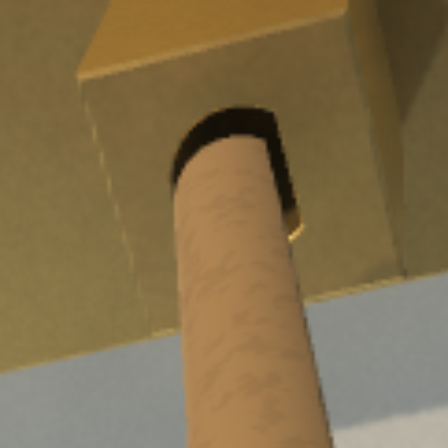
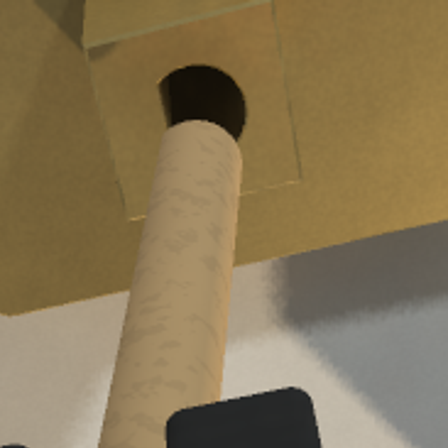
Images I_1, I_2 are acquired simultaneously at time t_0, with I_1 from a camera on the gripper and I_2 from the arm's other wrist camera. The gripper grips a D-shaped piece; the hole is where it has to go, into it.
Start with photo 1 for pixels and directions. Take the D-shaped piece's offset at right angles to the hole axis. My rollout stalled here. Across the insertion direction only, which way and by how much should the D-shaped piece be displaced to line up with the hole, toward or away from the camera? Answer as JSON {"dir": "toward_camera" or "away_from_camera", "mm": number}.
{"dir": "away_from_camera", "mm": 1.4}
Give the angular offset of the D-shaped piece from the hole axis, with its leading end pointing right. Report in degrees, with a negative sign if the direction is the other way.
-5
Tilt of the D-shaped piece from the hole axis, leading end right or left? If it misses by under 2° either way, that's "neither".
left
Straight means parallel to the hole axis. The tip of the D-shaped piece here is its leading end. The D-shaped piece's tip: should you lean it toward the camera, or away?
toward
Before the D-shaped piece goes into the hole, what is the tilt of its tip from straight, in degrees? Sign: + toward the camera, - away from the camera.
-3°
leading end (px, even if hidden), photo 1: [240, 202]
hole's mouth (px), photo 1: [244, 180]
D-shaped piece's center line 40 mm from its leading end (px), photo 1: [276, 427]
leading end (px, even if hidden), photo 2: [196, 162]
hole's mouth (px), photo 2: [196, 115]
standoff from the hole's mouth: 9.1 mm
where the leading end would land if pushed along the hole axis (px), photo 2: [193, 128]
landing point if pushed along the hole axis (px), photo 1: [248, 162]
